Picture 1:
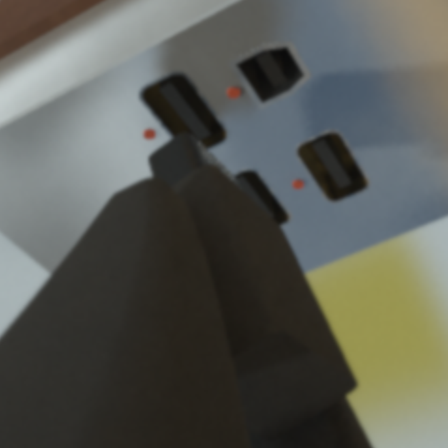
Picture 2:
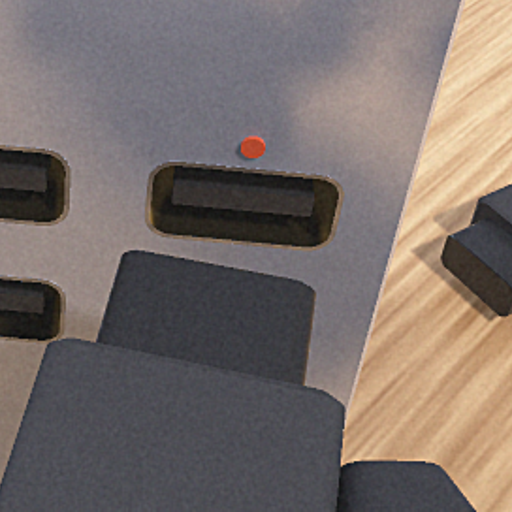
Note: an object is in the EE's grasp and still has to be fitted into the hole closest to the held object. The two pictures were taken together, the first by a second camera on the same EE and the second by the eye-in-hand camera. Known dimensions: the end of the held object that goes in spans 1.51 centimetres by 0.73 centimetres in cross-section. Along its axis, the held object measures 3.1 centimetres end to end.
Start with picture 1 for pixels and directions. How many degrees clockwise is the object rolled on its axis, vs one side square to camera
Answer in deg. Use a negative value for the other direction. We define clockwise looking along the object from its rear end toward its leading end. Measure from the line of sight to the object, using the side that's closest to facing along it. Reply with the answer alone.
-19
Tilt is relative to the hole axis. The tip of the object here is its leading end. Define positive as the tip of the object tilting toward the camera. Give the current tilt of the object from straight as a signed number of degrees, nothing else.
2
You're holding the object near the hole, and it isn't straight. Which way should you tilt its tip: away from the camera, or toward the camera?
away
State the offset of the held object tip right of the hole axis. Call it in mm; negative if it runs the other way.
+1
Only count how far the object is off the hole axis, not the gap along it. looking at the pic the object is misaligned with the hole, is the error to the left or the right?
to the right
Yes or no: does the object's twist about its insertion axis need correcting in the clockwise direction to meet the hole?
Yes
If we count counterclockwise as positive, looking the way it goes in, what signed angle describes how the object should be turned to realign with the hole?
-3°
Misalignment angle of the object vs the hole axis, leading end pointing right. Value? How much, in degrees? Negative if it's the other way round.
-14
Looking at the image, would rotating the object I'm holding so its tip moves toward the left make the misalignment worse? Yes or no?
Yes
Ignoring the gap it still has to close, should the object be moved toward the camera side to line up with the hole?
Yes
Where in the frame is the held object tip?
[193, 169]
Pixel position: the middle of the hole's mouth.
[185, 115]
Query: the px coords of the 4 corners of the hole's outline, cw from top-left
[136, 92], [180, 69], [231, 137], [190, 157]
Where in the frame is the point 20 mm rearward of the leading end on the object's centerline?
[239, 292]
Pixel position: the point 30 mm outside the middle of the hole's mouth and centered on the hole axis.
[187, 286]
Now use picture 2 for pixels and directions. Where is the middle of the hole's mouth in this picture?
[242, 207]
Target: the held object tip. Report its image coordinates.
[216, 289]
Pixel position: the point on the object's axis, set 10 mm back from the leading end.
[190, 408]
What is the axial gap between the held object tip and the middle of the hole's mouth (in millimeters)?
10
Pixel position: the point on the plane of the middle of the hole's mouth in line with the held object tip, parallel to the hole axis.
[216, 203]
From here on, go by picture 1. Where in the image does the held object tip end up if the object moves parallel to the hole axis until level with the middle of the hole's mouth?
[192, 125]
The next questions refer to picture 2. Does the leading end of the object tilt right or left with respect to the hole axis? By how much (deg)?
10 degrees right
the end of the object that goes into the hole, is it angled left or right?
right
